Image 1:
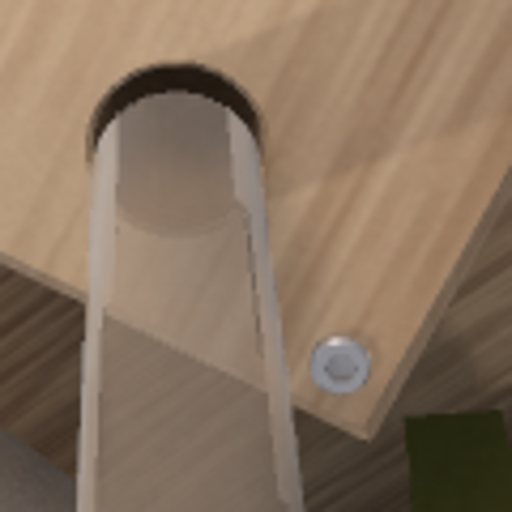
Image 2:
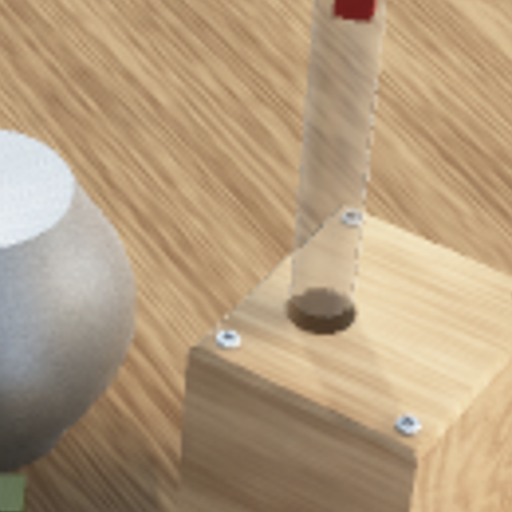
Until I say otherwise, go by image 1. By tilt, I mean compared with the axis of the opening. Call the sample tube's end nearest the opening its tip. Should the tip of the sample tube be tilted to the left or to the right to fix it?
The tip should be tilted to the right.
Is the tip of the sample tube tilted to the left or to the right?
The tip is tilted to the left.
